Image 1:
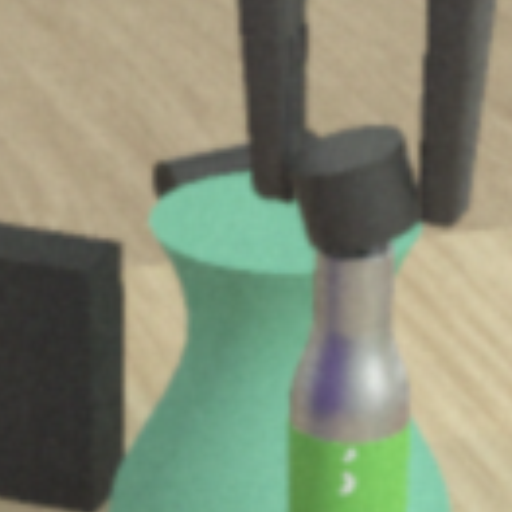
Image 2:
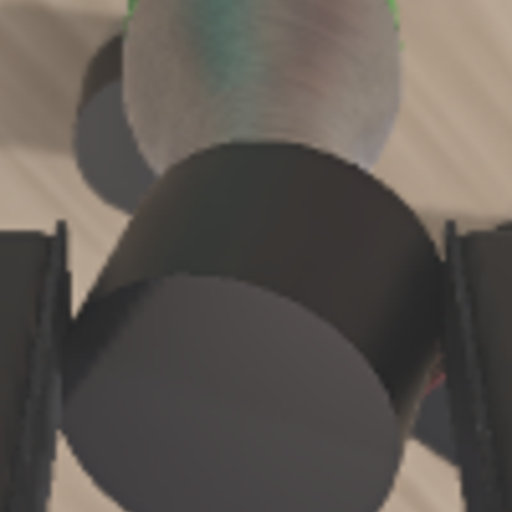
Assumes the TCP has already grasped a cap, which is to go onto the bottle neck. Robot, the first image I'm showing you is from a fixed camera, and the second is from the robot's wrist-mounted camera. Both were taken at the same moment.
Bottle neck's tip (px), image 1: (354, 245)
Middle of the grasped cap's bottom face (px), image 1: (366, 227)
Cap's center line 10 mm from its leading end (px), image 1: (351, 172)
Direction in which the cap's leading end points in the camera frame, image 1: [0.23, 0.88, 0.42]
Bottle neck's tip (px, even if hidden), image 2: (263, 276)
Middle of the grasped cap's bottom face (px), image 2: (286, 279)
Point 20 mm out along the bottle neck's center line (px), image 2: (264, 469)
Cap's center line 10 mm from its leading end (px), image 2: (242, 380)
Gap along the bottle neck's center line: 3 mm
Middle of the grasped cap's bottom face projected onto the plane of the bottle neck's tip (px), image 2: (286, 255)
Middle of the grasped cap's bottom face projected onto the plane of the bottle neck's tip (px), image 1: (365, 243)

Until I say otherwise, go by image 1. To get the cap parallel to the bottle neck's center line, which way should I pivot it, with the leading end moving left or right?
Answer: Left

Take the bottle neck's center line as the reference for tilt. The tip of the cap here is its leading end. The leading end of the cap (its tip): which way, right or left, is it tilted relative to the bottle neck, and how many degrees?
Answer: Right, 16°

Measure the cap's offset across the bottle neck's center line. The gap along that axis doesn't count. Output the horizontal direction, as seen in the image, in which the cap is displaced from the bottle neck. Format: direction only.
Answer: right

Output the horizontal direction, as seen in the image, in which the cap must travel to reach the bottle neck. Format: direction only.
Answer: left

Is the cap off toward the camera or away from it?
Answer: away

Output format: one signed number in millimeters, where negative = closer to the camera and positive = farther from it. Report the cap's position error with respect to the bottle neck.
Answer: 1

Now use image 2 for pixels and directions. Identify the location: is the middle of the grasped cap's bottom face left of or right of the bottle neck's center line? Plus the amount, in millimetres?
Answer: Right, 1 mm

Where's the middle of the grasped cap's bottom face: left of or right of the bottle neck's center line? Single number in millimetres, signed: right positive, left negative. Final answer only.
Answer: +1

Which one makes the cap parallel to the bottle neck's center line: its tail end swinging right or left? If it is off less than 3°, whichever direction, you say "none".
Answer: Right
